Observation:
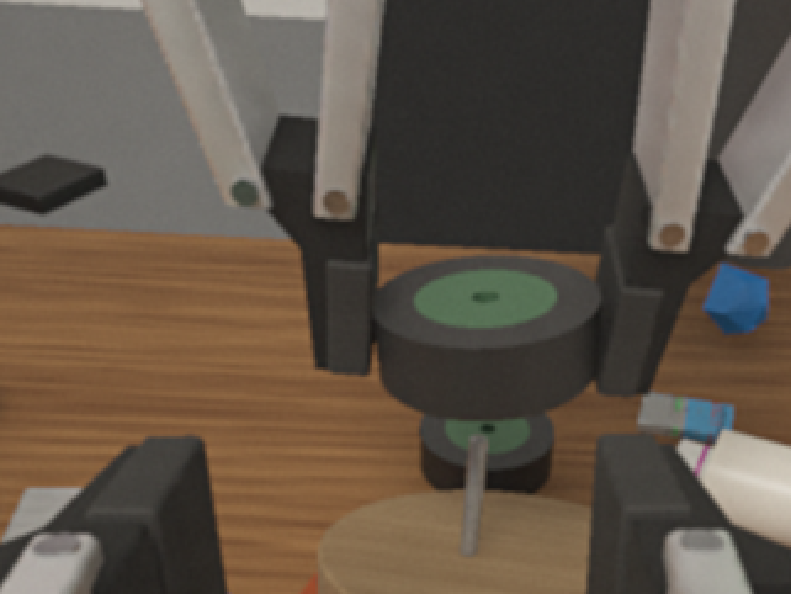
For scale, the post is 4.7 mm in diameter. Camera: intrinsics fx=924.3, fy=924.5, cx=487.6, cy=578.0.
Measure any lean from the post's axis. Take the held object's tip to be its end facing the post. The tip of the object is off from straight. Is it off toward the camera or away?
away

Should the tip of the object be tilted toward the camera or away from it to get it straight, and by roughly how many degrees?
Toward the camera, 15.3°

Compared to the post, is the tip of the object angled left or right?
Right.

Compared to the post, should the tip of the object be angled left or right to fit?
Left.

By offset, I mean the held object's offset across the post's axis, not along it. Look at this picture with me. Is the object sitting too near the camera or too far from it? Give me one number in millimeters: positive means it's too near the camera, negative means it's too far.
+30.6 mm
